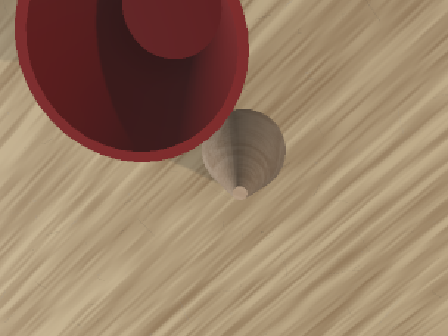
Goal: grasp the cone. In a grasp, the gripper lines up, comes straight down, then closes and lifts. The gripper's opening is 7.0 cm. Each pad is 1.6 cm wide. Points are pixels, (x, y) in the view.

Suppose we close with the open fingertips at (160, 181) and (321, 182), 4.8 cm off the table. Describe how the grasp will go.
It's held firmly, and lifts cleanly.
